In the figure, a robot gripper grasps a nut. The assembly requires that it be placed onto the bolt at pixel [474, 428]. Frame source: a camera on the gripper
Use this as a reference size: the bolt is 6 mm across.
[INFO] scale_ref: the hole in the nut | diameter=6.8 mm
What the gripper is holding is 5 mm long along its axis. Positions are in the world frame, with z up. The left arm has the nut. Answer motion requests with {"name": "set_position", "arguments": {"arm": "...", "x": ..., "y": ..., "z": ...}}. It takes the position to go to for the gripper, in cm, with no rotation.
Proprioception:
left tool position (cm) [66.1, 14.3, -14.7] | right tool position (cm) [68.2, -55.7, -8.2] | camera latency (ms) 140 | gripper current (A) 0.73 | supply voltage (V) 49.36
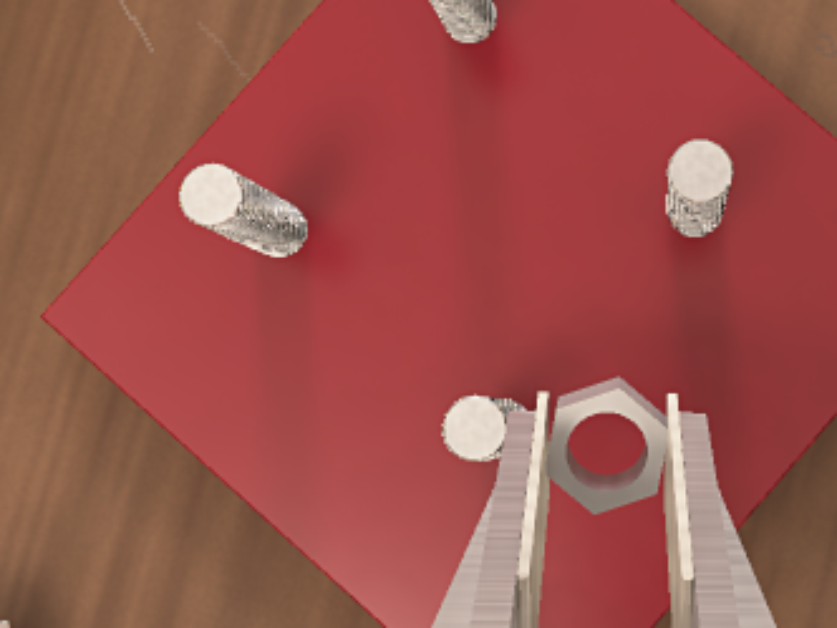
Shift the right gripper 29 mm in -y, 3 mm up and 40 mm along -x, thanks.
{"name": "set_position", "arguments": {"arm": "right", "x": 64.2, "y": -58.6, "z": -7.9}}
